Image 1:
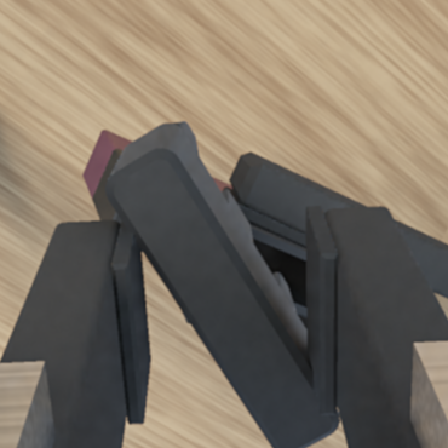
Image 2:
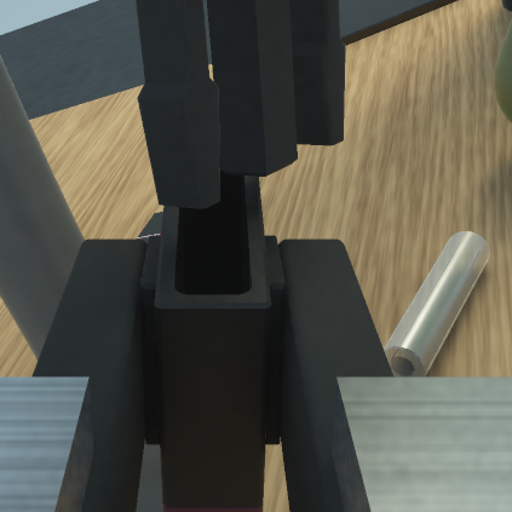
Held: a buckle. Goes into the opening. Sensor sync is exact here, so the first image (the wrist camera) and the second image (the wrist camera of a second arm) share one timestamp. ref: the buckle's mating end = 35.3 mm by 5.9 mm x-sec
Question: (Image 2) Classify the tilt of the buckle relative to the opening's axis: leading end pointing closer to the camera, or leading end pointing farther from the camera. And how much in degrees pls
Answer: 10.7° closer

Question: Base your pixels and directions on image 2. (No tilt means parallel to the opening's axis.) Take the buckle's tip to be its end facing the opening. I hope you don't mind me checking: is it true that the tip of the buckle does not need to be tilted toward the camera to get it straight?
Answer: Yes

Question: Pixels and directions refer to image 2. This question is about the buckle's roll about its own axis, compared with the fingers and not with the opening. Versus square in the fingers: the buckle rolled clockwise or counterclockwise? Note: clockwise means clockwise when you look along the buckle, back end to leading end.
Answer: Counterclockwise

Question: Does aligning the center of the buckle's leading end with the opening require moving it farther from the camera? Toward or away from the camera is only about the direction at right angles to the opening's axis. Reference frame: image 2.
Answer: No

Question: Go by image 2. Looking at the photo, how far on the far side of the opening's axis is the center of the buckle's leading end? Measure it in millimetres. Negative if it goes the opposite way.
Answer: +5

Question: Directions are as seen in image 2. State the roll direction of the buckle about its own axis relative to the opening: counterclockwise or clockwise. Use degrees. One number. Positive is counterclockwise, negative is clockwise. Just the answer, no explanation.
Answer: -32.9

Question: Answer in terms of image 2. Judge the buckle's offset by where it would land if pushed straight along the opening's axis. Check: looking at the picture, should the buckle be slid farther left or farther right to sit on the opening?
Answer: Farther left

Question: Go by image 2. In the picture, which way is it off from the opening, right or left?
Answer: right
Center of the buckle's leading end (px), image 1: (222, 216)
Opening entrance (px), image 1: (232, 253)
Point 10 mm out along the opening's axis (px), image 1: (247, 271)
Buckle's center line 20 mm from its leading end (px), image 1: (224, 251)
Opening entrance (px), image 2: (212, 207)
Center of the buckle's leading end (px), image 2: (260, 169)
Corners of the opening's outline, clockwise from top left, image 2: (183, 142), (241, 142), (252, 294), (173, 294)
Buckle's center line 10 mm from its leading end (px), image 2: (253, 78)
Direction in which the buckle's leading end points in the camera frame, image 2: [0.09, 0.92, 0.38]
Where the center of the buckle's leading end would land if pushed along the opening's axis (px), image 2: (259, 187)
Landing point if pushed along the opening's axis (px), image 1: (219, 212)
